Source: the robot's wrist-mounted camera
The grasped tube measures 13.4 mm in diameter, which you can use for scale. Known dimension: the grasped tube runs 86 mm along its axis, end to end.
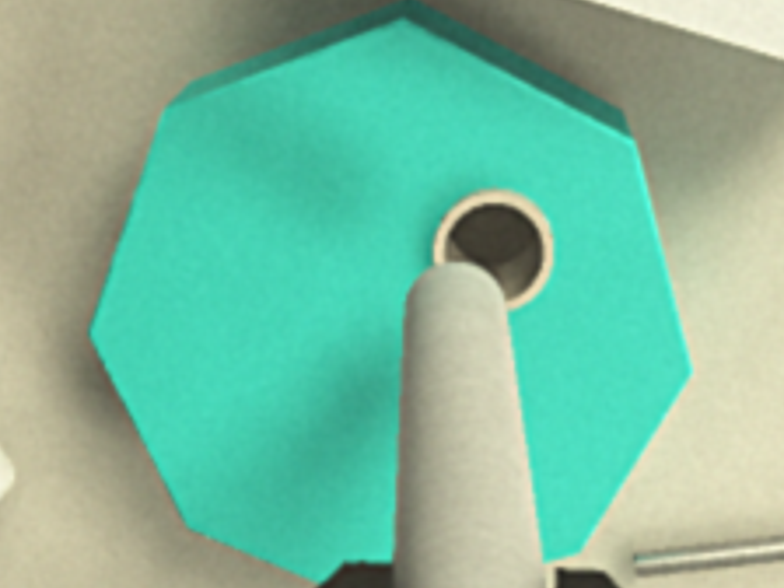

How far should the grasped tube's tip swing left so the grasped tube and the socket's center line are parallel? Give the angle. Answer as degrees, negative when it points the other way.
-2
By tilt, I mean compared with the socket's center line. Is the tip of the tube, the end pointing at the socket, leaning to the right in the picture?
No
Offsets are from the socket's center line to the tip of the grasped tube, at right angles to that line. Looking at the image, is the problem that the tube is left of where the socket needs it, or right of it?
It's left of it.
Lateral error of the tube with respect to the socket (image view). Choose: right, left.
Left
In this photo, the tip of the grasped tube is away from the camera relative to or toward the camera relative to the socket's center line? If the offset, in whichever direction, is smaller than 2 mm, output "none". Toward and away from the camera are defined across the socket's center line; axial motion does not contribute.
Away
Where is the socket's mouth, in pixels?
x=493, y=254
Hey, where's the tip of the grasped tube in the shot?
x=454, y=312
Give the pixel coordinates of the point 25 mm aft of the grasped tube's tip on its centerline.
x=458, y=386
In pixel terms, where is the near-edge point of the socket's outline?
x=495, y=202
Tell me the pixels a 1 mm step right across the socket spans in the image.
7.2
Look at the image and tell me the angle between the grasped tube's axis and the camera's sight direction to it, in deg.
19
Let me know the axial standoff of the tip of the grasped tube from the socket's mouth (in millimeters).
14.9
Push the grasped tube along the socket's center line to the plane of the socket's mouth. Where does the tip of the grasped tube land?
x=456, y=276
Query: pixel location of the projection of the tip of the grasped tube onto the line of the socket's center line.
x=494, y=289
